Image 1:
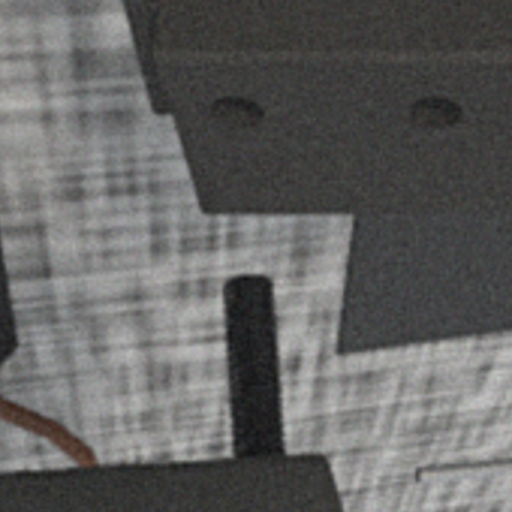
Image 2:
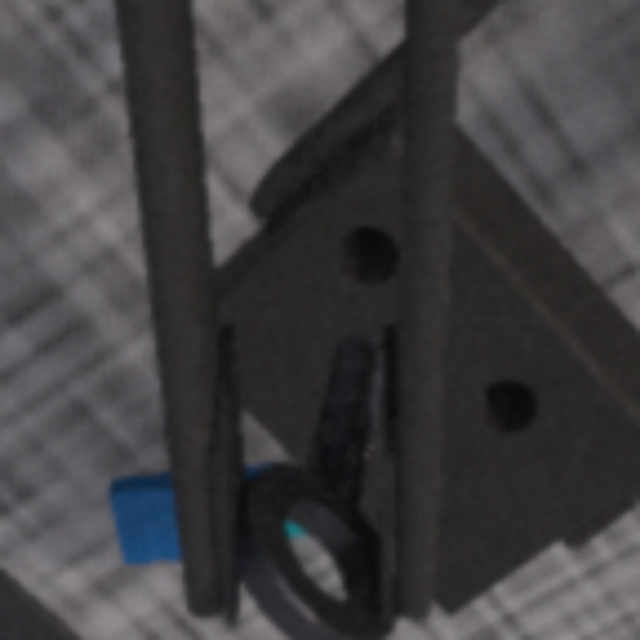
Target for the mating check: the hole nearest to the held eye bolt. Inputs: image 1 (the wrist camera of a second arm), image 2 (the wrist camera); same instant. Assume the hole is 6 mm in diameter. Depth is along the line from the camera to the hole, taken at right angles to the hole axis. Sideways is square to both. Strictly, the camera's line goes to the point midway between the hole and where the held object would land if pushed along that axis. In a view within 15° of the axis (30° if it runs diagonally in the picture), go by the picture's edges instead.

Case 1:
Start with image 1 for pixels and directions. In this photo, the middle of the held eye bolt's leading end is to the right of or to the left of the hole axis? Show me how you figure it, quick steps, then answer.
Tip at (248, 283), hole at (236, 113)
Gap along the axis ≈ 20.6 mm
Pushed straight in, it lands at (265, 106)
Its miss has a component of 27.5 px to the right
Scale that way ≈ 9.63 px/mm
Offset = 27.5 / 9.63 = 2.9 mm
=> right
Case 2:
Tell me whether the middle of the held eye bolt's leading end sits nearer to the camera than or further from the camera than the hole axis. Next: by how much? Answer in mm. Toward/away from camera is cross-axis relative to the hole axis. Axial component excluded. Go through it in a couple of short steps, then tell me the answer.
Image 1: tip at (248, 283), hole at (236, 113)
Image 2: tip at (361, 358), hole at (368, 255)
Let g be the gap along the axis, d the offset away from image 1's camera, and s the offset to the right in image 1
s ≈ 2.9 mm
In image 1 it looks 16.0 mm out along the axis: 0.83 g + 0.56 d - 0.01 s = 16.0
In image 2 it looks 3.4 mm across the axis (right is positive): -0.52 d + 0.85 s = 3.4
Solving: g = 20.5 mm, d = -1.8 mm
=> nearer, 1.8 mm
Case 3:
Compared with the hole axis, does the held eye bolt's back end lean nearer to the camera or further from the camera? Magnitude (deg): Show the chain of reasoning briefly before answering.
Tip at (248, 283)
10 mm back along its center line: (254, 384)
If it were straight, that would be at (238, 383)
The difference has a component of 0.9 px further from the camera
At about 4.22 px/mm, that's 0.9 / 4.22 = 0.2 mm
Its back end leans asin(0.2 / 10) = 1° that way, so its tip points nearer to the camera
=> further, 1°
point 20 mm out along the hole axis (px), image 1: (217, 284)
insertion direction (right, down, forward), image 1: [0.00, -0.83, 0.56]
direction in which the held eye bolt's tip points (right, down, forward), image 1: [-0.13, -0.84, 0.52]
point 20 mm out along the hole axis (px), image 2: (328, 339)
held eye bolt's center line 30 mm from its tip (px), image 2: (314, 569)
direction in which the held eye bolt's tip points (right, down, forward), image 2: [0.13, -0.67, 0.73]
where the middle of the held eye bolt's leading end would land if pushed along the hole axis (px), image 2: (400, 271)
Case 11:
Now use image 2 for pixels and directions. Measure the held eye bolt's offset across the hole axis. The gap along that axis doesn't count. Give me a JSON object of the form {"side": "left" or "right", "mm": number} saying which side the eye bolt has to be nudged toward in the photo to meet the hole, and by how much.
{"side": "left", "mm": 3.4}
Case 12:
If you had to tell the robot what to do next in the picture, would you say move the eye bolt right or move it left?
I'd say move it left.
